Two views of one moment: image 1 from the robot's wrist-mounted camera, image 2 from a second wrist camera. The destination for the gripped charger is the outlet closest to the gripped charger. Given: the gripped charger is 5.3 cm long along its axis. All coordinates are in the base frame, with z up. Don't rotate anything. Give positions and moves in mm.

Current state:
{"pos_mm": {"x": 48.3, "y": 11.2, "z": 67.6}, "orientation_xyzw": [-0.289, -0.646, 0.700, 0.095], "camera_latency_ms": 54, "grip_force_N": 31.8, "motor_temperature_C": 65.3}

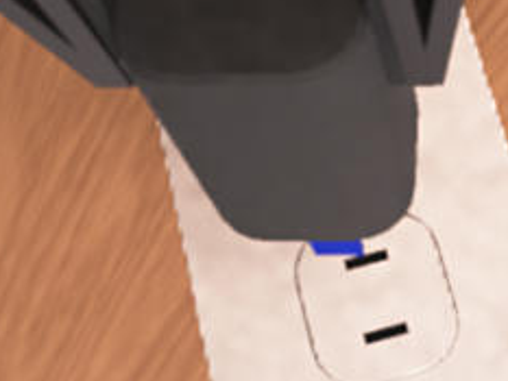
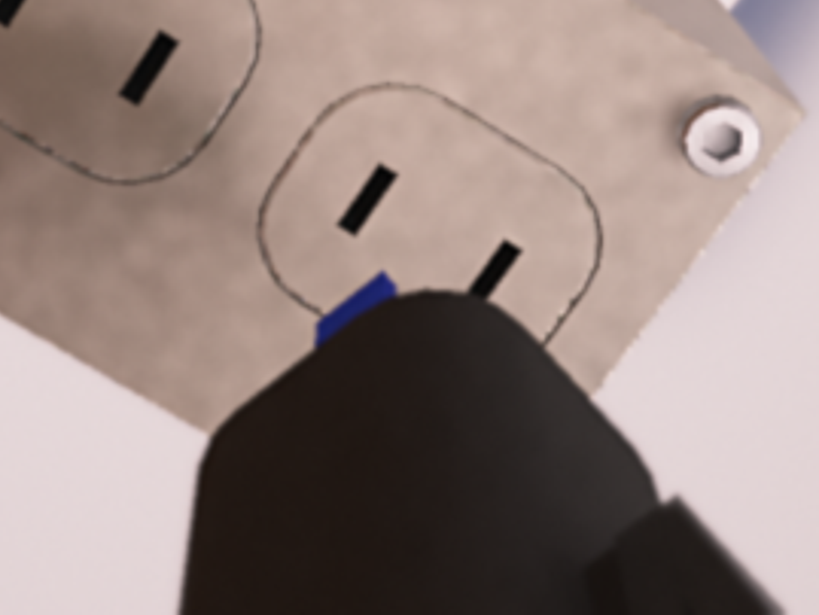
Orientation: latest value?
[-0.289, -0.646, 0.700, 0.095]
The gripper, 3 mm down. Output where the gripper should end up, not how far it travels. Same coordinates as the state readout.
{"x": 48.3, "y": 11.2, "z": 64.6}
